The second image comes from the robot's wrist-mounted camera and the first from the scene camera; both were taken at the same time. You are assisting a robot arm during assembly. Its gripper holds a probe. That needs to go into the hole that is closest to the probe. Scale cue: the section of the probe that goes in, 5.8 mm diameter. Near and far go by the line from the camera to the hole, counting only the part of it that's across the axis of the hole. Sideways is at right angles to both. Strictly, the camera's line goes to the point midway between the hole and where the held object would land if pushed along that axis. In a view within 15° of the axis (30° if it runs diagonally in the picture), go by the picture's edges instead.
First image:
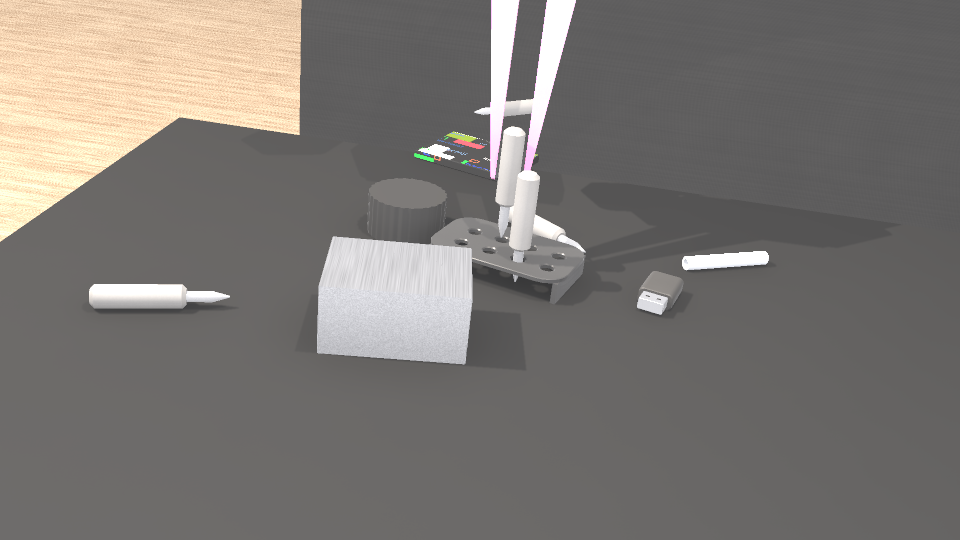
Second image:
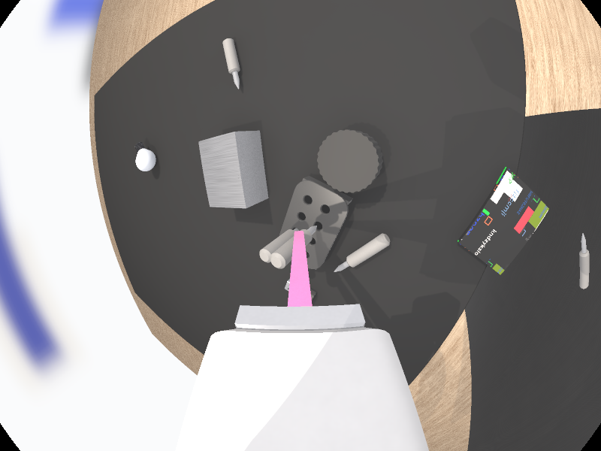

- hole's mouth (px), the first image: x=502, y=239
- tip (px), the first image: x=501, y=237
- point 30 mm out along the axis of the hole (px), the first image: x=508, y=193
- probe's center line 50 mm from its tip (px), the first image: x=511, y=158
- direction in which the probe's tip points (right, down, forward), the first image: [-0.11, 0.88, 0.46]
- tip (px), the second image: x=316, y=225
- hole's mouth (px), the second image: x=317, y=226
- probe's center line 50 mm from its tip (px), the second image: x=289, y=250
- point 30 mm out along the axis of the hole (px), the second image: x=303, y=239
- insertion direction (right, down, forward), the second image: [0.46, -0.35, 0.82]
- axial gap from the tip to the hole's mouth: 1.5 mm
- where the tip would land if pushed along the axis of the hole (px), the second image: x=317, y=225
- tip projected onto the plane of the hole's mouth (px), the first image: x=501, y=239
